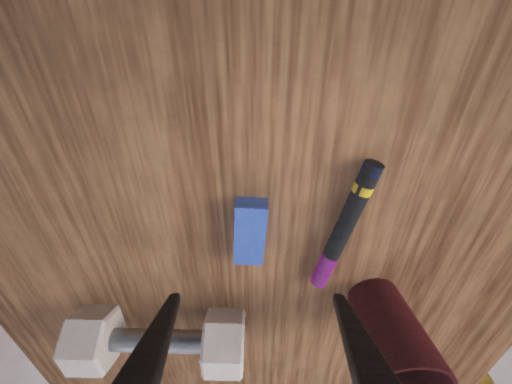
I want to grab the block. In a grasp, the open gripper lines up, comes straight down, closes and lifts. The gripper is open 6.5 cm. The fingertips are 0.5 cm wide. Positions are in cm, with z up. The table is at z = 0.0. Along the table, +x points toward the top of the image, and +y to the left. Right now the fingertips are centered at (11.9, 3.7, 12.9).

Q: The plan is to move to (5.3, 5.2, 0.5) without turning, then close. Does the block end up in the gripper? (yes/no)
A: yes
